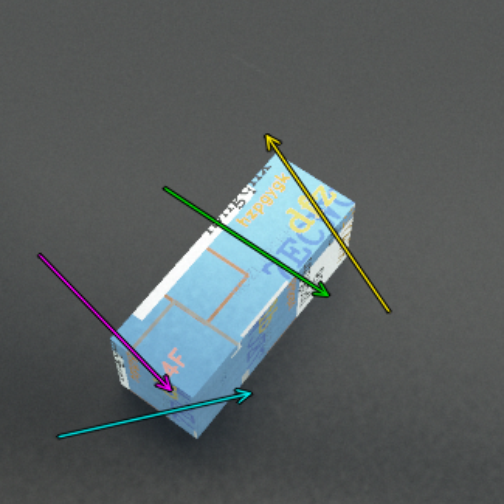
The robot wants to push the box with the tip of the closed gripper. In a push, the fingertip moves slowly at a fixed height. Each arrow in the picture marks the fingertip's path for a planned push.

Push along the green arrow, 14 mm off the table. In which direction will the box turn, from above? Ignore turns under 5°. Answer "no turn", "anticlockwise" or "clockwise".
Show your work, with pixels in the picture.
The push goes from (165, 188) to (327, 295).
In the picture, it goes mostly right.
The center of mass is at (237, 294).
The push's line passes above the center of mass.
Pushing right, above the center of mass, turns it clockwise.
Answer: clockwise
